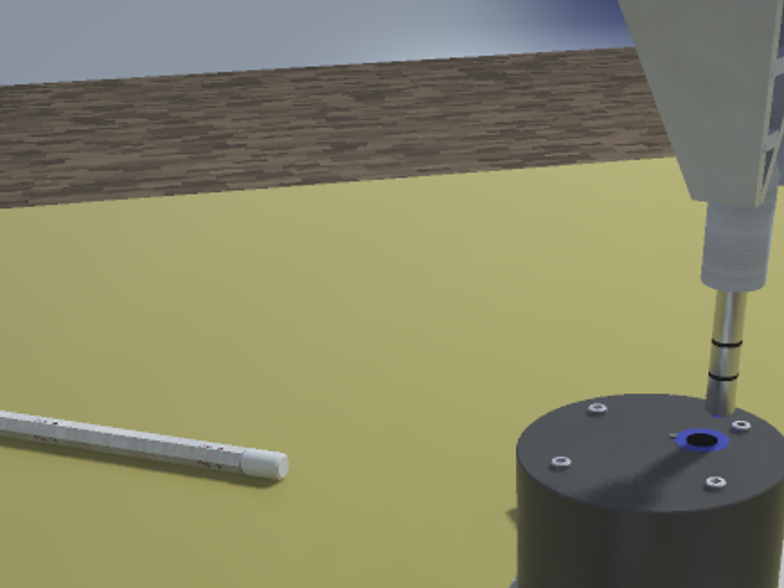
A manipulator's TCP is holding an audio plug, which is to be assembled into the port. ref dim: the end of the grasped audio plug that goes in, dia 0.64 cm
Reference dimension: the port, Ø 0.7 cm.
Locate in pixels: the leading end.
(719, 413)
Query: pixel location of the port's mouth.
(701, 440)
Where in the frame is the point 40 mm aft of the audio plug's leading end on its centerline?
(738, 231)
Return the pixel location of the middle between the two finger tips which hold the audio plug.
(744, 190)
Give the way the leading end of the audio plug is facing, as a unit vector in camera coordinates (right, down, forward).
[0.01, 0.80, 0.60]
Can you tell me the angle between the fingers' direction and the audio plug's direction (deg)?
4°
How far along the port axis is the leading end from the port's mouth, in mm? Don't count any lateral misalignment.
5.4 mm
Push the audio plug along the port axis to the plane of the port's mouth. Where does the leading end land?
(717, 435)
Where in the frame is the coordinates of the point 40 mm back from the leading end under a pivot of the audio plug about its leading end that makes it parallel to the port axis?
(733, 227)
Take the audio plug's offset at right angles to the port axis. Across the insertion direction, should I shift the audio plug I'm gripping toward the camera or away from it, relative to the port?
I should shift it toward the camera.
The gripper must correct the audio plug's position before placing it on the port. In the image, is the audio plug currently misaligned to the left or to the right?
To the right
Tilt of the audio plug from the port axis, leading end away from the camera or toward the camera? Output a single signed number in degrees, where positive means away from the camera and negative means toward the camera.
+3
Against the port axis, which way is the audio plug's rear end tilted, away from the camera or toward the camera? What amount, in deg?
toward, 3°
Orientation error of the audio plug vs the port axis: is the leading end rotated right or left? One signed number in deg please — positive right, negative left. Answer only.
-1
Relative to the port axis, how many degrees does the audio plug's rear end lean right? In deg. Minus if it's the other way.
+1
